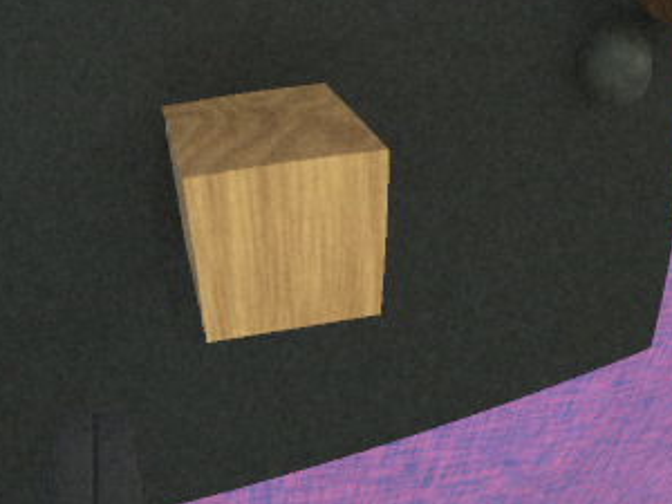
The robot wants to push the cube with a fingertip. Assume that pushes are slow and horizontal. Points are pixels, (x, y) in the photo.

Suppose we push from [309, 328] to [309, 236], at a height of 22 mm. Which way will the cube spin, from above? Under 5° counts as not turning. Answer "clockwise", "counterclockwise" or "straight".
counterclockwise
